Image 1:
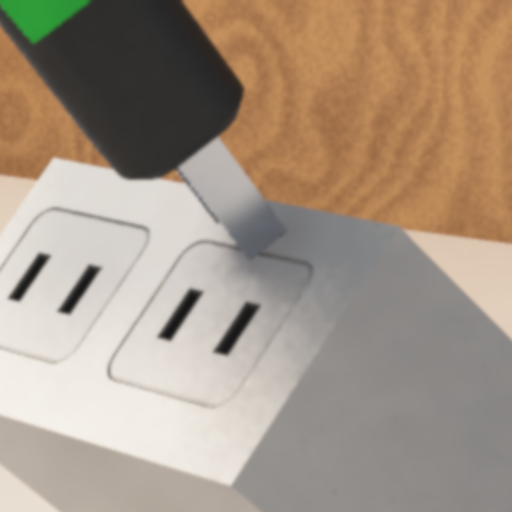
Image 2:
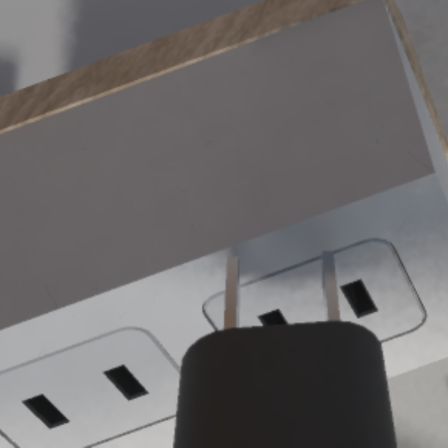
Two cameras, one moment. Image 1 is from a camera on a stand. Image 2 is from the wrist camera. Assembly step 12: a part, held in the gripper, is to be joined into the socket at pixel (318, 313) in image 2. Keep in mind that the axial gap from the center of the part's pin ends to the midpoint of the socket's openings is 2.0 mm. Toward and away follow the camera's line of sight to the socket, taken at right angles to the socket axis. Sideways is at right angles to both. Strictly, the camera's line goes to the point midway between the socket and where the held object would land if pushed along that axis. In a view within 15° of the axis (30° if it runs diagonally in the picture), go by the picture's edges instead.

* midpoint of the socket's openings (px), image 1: (208, 321)
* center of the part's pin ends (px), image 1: (251, 227)
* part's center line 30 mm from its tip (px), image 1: (123, 57)
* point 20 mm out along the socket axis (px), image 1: (107, 230)
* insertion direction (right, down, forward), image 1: [0.52, 0.53, 0.67]
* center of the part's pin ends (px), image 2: (281, 270)
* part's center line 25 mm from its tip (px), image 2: (285, 418)
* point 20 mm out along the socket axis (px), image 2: (335, 437)
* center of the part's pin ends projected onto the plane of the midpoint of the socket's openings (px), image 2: (279, 259)
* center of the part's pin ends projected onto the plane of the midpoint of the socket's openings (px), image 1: (261, 236)
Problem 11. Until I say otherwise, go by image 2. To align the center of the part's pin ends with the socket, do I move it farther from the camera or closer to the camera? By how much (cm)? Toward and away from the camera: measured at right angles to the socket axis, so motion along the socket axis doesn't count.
farther, 1.30 cm
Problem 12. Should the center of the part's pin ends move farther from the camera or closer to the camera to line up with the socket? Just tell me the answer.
farther
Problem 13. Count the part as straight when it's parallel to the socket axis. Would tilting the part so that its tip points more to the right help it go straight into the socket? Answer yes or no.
no
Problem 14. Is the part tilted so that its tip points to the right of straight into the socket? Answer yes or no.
yes
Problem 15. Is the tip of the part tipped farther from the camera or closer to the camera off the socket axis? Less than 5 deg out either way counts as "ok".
farther
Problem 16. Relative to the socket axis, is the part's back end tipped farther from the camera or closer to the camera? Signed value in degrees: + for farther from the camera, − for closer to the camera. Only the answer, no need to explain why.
-9
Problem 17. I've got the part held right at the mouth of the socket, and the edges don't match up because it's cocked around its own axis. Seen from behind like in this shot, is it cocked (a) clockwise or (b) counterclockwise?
a
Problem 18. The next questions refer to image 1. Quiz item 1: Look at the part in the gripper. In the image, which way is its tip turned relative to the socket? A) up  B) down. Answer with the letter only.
B
